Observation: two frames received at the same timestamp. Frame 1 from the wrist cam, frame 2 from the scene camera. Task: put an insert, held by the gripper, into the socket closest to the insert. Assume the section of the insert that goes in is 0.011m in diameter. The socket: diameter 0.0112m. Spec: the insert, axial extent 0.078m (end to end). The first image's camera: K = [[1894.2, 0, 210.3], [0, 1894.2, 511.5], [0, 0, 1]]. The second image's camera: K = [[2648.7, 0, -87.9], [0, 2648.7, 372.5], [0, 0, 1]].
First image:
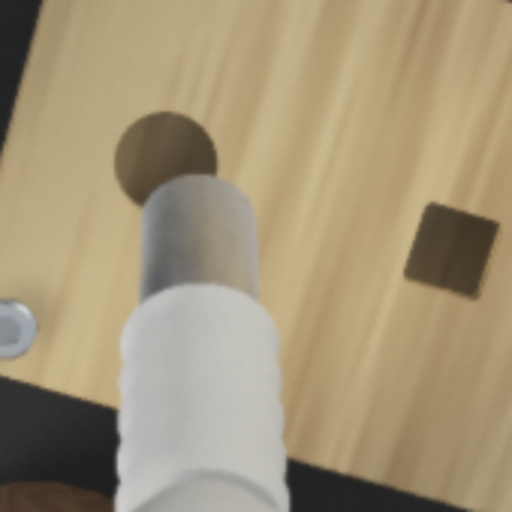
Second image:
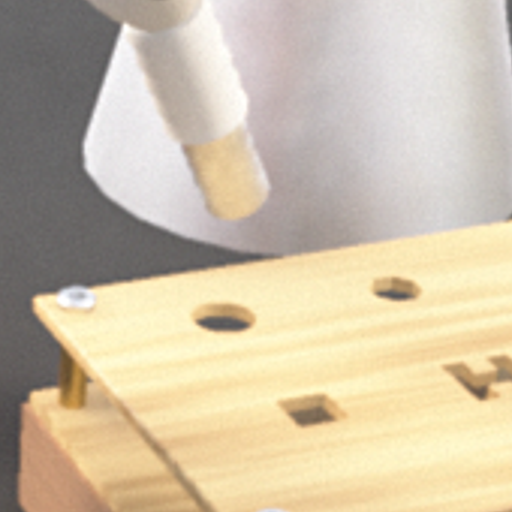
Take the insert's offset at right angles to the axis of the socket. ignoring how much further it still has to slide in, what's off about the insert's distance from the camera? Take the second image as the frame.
it's too close
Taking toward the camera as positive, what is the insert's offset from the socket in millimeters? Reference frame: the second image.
4 mm
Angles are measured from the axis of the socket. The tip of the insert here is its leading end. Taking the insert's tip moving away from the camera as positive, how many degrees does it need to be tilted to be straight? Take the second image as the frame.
-19.7°
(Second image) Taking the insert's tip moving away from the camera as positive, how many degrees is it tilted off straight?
19.7°
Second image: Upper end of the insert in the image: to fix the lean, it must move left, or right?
right
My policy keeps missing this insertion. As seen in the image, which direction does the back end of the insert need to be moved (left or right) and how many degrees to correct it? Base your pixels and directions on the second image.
Right, 18.9 degrees
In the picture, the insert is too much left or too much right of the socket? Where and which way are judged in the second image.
Too much right
